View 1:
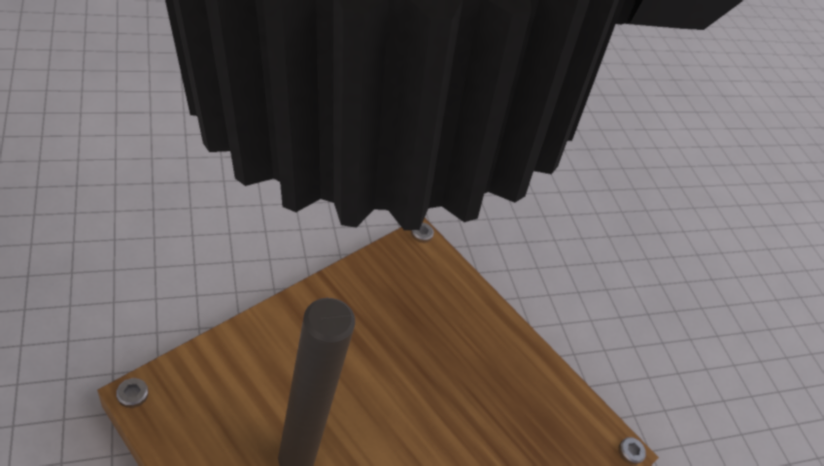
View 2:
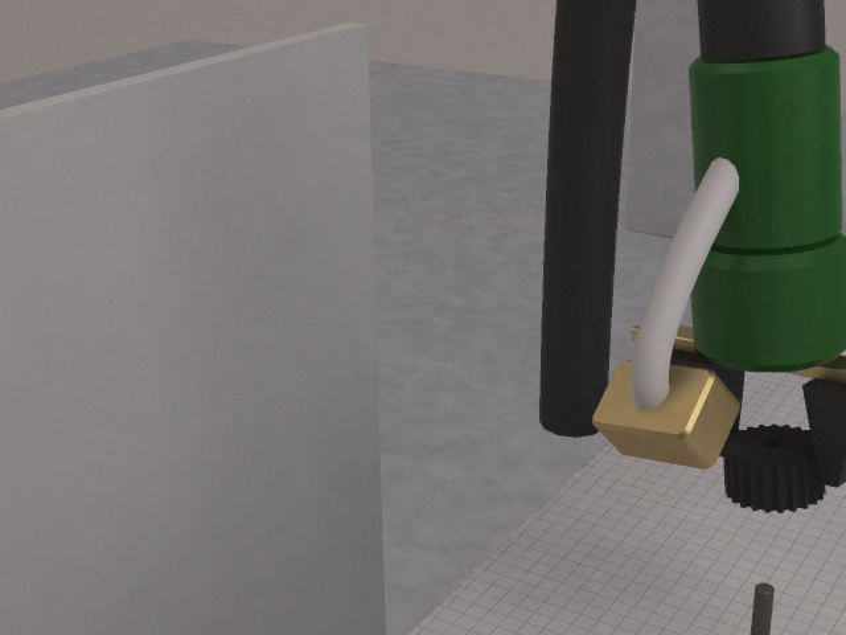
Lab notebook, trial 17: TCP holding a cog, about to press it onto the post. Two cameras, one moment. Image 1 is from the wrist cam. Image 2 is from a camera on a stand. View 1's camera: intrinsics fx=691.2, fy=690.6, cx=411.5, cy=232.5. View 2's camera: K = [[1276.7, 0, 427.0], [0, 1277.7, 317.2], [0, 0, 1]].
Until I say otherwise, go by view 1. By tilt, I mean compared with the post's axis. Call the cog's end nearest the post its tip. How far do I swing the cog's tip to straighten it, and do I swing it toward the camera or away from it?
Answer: 2°, toward the camera

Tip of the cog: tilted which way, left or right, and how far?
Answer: 7° to the right
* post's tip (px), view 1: (330, 317)
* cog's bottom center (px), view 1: (386, 79)
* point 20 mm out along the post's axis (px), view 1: (348, 238)
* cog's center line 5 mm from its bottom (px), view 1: (389, 39)
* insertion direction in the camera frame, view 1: [-0.21, 0.62, 0.76]
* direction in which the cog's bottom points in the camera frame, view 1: [-0.09, 0.62, 0.78]
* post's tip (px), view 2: (764, 587)
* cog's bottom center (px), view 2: (774, 490)
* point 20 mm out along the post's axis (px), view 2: (769, 546)
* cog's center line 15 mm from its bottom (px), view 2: (773, 457)
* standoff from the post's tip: 46.8 mm
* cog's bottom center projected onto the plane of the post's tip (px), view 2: (764, 587)
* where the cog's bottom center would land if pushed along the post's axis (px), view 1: (330, 317)
